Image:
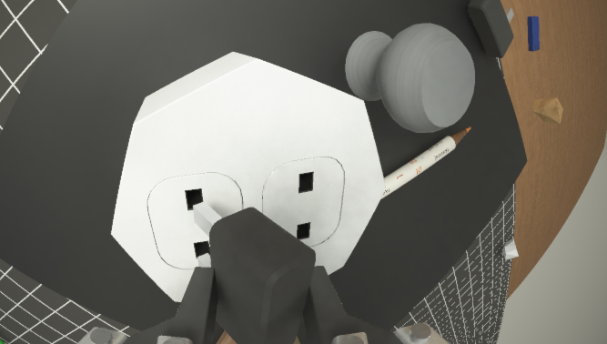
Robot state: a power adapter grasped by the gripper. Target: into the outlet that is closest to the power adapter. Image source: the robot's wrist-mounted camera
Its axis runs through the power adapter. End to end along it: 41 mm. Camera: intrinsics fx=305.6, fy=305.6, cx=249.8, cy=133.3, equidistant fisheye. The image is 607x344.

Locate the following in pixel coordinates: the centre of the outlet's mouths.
(198, 226)
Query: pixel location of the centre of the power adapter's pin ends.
(200, 237)
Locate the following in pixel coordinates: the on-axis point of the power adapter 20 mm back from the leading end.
(236, 274)
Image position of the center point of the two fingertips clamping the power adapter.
(259, 285)
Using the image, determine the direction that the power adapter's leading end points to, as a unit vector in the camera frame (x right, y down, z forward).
[-0.62, -0.31, 0.72]
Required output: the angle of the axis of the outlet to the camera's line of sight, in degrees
36
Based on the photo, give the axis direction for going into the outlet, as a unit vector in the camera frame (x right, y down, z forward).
[-0.24, -0.31, 0.92]
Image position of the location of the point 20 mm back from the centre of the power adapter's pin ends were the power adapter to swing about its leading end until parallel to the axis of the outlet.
(207, 279)
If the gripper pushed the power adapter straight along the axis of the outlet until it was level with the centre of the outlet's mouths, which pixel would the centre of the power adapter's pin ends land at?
(198, 226)
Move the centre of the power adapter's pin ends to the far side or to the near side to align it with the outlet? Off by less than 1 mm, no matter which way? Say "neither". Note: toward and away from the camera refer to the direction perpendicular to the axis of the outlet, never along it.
neither
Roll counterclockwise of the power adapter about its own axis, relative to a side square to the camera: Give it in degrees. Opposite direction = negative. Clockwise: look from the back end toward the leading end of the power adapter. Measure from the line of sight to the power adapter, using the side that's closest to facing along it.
-28
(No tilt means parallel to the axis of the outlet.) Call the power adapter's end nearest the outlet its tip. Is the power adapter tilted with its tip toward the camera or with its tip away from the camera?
It's tilted 5° with its tip toward the camera.
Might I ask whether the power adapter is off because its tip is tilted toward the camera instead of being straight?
Yes
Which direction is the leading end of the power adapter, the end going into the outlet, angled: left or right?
left
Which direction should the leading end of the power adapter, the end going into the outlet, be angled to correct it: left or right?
right
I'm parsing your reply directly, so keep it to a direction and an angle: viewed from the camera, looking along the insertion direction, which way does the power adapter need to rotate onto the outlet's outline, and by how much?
counterclockwise 2°
